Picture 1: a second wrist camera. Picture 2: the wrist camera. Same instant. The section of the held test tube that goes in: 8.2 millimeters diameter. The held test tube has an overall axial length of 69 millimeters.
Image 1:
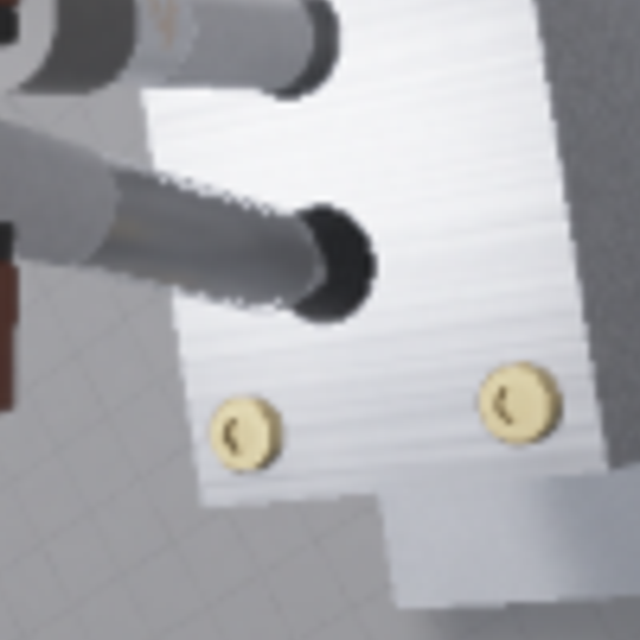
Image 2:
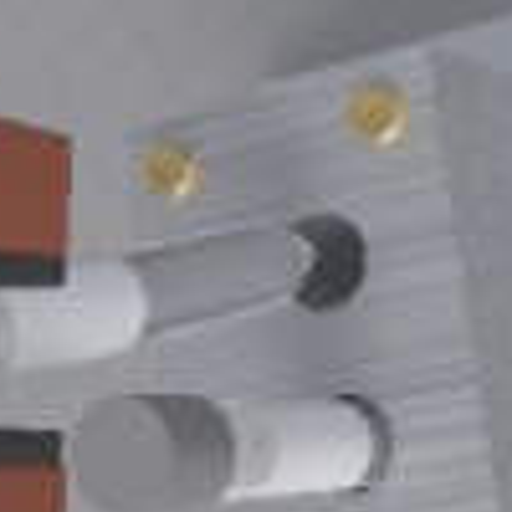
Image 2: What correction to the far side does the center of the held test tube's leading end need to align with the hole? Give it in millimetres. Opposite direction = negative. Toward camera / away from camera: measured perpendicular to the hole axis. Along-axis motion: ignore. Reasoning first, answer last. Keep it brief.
Image 2: tip at (305, 254), hole at (322, 261)
Image 1: tip at (315, 273), hole at (321, 264)
Let g be the gap along the axis, d the offset away from image 2's camera, and s the offset downward in image 2
s ≈ -0.6 mm
In image 2 it looks 1.6 mm out along the axis: 0.48 g + 0.88 d = 1.6
In image 1 it looks 0.6 mm out along the axis: 0.49 g - 0.85 d - 0.18 s = 0.6
Solving: g = 2.1 mm, d = 0.7 mm
So: -0.7
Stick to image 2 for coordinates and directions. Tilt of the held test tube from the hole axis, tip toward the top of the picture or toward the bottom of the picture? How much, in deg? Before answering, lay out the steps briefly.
Tip at (305, 254)
30 mm back along its center line: (130, 296)
If it were straight, that would be at (128, 235)
The difference has a component of 60.7 px toward the bottom of the picture
At about 11.97 px/mm, that's 60.7 / 11.97 = 5.1 mm
Its tail end leans asin(5.1 / 30) = 10° that way, so its tip points toward the top of the picture
So: up, 10°
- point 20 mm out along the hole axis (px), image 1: (183, 273)
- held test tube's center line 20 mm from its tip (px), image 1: (177, 235)
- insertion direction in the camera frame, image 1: [0.61, 0.01, 0.79]
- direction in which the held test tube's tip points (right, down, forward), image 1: [0.60, 0.18, 0.78]
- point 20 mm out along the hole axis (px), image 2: (212, 250)
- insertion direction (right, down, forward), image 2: [0.61, 0.01, 0.79]
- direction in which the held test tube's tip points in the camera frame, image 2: [0.61, -0.16, 0.78]
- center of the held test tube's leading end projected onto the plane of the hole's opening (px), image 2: (316, 255)
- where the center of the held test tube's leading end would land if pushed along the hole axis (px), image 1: (328, 272)
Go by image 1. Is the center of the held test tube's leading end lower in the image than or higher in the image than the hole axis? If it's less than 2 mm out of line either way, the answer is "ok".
ok
